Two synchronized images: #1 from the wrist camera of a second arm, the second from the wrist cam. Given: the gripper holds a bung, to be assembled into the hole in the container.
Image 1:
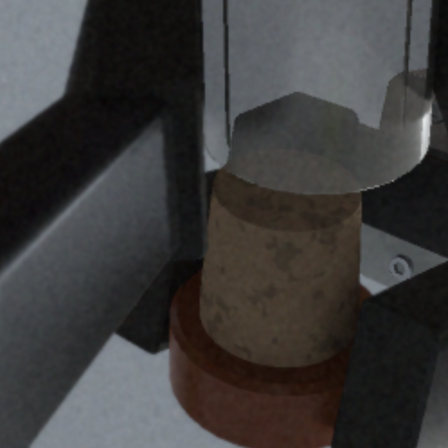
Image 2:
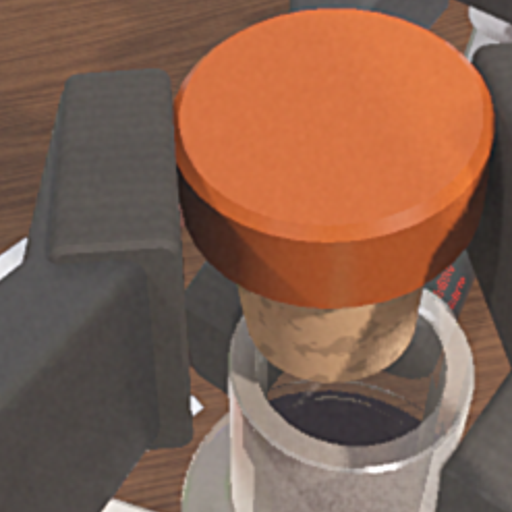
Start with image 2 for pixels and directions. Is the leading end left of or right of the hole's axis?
left
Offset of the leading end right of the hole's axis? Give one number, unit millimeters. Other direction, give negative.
-2.8
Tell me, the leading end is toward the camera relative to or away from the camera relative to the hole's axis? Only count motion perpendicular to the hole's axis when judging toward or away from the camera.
away
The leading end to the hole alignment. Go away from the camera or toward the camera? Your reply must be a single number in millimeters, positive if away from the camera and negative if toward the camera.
-1.6
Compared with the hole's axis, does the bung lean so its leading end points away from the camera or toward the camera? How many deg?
0.5 degrees toward
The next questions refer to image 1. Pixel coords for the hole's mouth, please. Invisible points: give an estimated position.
(313, 135)
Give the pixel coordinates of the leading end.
(287, 188)
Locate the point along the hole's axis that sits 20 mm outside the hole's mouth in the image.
(310, 268)
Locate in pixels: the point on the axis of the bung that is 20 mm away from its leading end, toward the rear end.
(278, 313)
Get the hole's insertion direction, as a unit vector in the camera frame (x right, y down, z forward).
[-0.04, -0.90, -0.44]
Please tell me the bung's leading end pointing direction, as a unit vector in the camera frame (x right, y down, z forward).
[0.01, -0.89, -0.46]
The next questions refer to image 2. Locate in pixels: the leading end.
(329, 310)
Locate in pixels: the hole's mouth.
(350, 361)
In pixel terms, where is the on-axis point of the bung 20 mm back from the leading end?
(329, 191)
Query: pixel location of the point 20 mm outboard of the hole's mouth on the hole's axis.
(362, 256)
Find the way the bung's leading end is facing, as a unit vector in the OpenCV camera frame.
[0.13, 0.63, 0.77]
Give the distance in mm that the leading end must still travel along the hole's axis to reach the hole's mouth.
7.5 mm
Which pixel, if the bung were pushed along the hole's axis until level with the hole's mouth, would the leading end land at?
(326, 347)
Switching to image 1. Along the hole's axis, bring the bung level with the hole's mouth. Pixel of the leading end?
(287, 136)
